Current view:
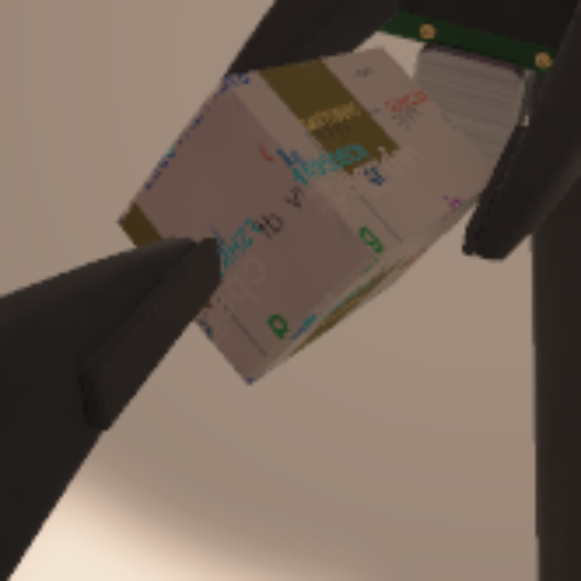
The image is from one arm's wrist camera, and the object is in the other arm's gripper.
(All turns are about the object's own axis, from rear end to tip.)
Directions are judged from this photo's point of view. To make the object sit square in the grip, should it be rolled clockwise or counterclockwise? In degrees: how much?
31° counterclockwise
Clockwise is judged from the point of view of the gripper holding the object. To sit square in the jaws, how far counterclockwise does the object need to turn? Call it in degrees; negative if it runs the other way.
-31
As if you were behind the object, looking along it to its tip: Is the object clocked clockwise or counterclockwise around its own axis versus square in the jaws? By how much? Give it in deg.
31° counterclockwise
